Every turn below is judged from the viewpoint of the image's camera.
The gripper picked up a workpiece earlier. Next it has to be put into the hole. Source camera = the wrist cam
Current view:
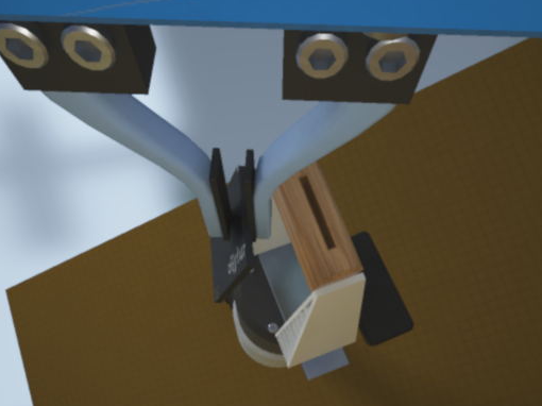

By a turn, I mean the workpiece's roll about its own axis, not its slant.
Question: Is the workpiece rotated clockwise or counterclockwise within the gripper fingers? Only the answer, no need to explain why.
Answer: Counterclockwise
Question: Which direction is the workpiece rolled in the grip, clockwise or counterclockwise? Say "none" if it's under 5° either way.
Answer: Counterclockwise
